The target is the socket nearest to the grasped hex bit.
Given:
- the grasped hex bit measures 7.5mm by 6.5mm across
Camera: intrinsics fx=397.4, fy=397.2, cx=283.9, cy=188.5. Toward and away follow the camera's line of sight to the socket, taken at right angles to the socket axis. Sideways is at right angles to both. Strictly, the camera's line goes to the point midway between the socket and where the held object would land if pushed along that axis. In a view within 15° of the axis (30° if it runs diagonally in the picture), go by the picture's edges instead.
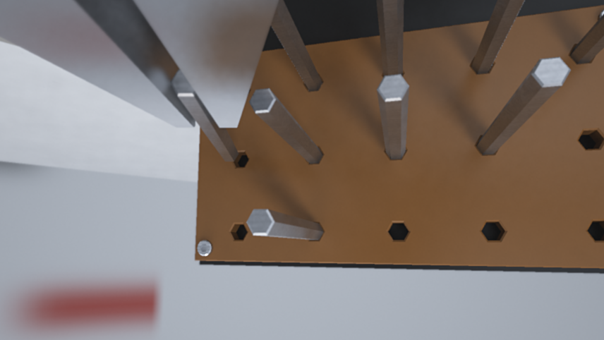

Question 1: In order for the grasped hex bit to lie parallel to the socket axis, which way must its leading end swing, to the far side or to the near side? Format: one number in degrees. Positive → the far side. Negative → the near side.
-14

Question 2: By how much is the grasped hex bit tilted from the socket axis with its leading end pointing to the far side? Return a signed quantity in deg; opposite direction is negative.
14

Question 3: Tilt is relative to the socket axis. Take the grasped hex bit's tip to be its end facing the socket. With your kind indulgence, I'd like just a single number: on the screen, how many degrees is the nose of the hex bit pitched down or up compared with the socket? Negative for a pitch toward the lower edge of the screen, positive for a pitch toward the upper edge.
-7°

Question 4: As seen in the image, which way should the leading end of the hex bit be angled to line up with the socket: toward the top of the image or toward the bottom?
top

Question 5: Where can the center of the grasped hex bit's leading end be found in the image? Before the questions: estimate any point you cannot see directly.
[229, 153]

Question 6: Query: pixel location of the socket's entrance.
[240, 159]

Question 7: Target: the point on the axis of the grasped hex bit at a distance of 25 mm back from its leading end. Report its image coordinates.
[220, 138]

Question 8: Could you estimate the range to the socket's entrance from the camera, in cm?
17.5 cm

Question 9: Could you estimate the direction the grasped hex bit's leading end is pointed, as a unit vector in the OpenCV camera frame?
[0.00, 0.13, 0.99]

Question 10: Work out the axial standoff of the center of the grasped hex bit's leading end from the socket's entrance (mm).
11

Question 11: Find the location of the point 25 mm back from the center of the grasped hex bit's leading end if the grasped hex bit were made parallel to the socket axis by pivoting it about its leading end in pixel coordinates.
[201, 138]

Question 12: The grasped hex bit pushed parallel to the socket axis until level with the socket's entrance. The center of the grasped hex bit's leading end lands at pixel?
[239, 159]
